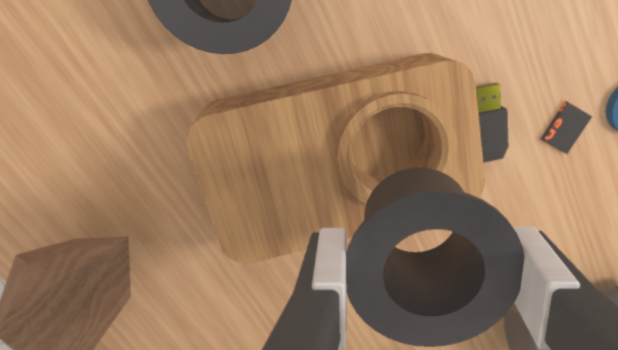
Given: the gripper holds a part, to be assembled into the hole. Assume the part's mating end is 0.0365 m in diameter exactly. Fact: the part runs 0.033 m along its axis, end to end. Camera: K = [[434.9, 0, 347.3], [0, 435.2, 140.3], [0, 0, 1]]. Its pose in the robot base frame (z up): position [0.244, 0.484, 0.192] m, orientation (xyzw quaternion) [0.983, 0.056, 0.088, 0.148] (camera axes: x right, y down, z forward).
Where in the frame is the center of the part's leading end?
(416, 216)
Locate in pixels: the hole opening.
(398, 154)
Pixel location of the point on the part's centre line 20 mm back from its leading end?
(426, 248)
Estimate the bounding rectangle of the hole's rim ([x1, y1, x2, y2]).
[351, 108, 443, 197]
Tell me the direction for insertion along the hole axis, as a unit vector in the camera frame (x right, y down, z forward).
[-0.16, -0.30, 0.94]
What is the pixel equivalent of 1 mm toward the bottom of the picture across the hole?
2.4
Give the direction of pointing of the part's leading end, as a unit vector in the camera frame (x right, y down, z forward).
[0.01, -0.31, 0.95]
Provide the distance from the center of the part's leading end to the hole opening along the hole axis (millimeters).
30
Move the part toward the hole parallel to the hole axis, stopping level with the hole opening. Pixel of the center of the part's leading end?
(394, 182)
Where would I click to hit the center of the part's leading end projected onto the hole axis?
(421, 183)
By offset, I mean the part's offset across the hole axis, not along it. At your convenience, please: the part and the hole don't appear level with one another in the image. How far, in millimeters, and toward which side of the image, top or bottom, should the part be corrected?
Toward the top, 12 mm
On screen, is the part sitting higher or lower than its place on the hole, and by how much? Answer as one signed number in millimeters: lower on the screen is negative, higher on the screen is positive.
-12 mm
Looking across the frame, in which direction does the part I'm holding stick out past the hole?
To the left.
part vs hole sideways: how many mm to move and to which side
1 mm, right
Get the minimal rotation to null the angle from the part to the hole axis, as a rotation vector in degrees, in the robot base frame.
[-2, 9, 0]
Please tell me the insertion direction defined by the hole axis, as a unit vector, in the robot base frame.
[0.00, 0.00, -1.00]
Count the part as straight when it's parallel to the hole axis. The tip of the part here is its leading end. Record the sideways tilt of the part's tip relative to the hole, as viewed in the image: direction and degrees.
Right, 10°
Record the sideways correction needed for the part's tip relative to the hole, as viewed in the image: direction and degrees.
Left, 10°
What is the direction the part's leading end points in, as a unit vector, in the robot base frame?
[0.16, 0.03, -0.99]
